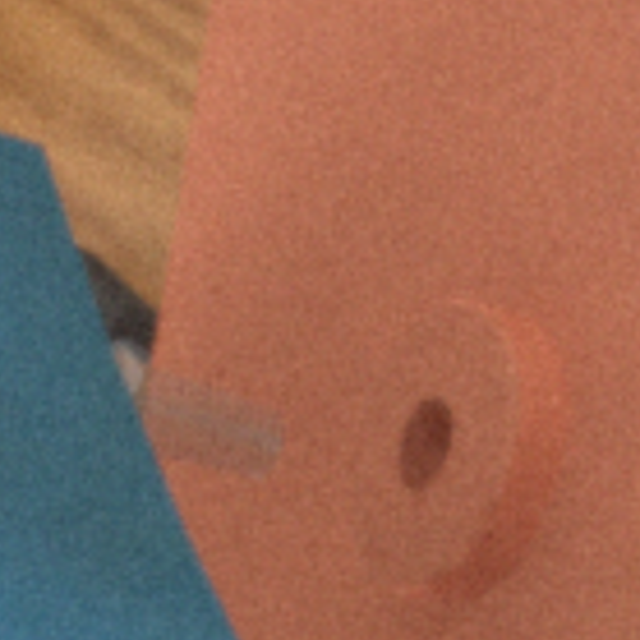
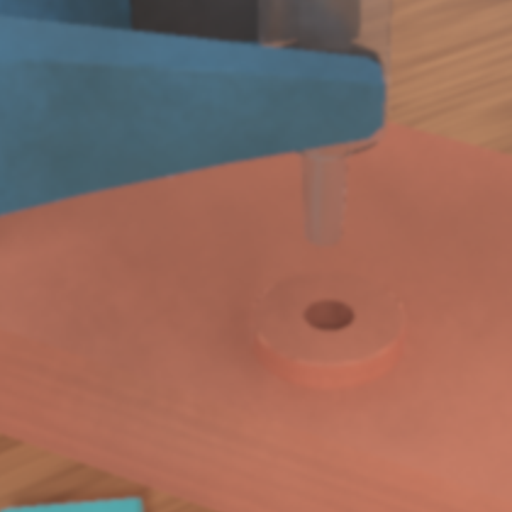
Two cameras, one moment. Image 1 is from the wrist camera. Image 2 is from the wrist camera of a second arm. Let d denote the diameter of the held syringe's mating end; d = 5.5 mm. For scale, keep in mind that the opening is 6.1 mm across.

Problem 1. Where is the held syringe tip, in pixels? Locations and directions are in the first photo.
(265, 443)

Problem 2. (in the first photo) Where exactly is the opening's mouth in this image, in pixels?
(424, 444)

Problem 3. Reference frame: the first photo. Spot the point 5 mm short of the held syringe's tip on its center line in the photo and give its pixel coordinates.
(193, 423)

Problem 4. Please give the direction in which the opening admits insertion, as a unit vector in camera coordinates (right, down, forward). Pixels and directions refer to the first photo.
[0.93, 0.26, 0.27]

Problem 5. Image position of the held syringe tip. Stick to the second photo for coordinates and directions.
(323, 235)

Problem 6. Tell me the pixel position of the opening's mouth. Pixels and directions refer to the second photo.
(329, 315)

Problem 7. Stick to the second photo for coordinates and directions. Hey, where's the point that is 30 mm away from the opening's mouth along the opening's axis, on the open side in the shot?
(333, 94)

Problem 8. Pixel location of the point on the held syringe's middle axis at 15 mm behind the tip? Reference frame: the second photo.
(324, 124)

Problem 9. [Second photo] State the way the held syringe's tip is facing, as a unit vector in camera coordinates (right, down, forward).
[-0.06, 0.77, 0.63]

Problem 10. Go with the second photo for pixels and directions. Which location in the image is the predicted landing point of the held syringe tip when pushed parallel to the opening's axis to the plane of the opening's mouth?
(322, 299)

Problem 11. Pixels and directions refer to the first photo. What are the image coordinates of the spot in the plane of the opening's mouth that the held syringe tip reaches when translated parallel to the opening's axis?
(399, 481)

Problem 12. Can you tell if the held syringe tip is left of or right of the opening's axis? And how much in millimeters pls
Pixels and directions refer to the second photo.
1 mm left

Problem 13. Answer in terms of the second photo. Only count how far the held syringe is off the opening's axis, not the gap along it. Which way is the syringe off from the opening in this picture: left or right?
left

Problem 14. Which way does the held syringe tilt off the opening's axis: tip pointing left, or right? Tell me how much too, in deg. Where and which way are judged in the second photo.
0 deg

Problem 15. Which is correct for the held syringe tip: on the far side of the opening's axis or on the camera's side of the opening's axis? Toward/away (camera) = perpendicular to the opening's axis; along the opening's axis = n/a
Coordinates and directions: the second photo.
Far side

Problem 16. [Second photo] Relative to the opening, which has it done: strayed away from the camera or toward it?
away
